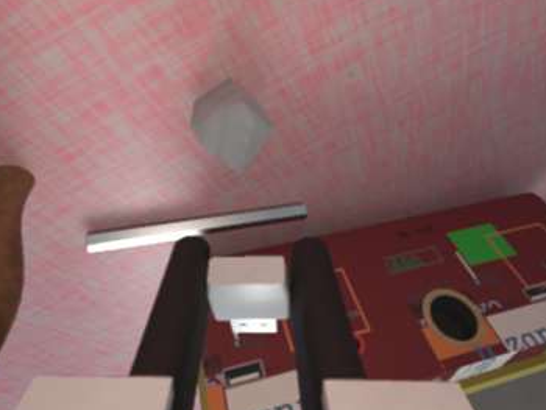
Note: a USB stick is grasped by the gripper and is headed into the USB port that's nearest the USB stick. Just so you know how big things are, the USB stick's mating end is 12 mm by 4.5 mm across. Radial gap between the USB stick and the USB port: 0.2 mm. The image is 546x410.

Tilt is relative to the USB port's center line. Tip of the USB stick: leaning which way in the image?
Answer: Right
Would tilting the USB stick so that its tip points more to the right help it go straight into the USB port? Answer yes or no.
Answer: no
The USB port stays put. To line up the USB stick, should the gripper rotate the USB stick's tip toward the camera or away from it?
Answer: Rotate the tip 4° toward the camera.
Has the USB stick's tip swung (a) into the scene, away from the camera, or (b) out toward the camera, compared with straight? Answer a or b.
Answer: a
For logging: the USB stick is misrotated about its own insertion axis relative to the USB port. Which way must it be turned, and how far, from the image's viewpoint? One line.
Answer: counterclockwise 14 degrees
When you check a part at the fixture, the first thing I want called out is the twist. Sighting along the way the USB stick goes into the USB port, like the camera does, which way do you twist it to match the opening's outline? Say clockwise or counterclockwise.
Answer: counterclockwise
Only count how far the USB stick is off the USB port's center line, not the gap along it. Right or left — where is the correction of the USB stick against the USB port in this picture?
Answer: Left
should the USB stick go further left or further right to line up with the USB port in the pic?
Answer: further left
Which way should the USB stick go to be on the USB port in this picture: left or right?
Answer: left
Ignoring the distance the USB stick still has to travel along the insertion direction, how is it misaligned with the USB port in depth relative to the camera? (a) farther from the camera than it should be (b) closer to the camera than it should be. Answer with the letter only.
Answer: a
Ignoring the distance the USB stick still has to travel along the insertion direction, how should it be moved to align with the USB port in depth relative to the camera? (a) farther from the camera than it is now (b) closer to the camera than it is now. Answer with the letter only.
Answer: b
